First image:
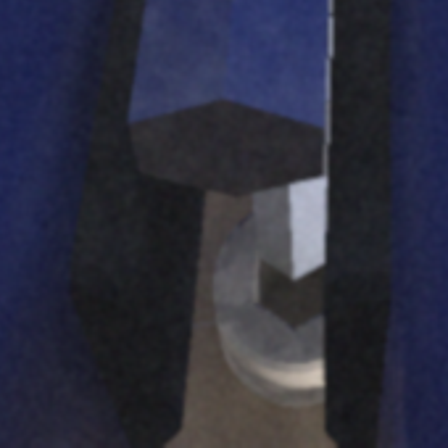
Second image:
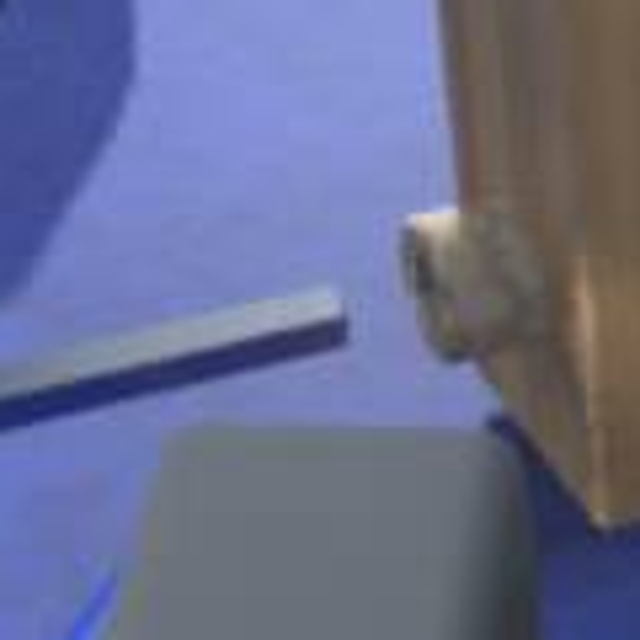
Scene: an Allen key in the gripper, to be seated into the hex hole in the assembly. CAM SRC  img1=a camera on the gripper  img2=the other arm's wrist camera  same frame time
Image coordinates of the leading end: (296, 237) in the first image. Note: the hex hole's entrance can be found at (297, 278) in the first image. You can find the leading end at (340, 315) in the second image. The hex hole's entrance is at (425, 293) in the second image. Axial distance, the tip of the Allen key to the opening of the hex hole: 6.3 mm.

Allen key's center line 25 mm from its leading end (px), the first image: (287, 22)
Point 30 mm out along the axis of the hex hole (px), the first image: (286, 37)
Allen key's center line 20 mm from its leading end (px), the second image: (50, 385)
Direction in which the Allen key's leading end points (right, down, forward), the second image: [0.89, -0.28, 0.37]
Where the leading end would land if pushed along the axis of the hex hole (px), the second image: (425, 294)
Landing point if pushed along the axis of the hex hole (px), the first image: (297, 276)
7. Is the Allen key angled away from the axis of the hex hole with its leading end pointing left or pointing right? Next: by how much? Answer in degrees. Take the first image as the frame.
0°
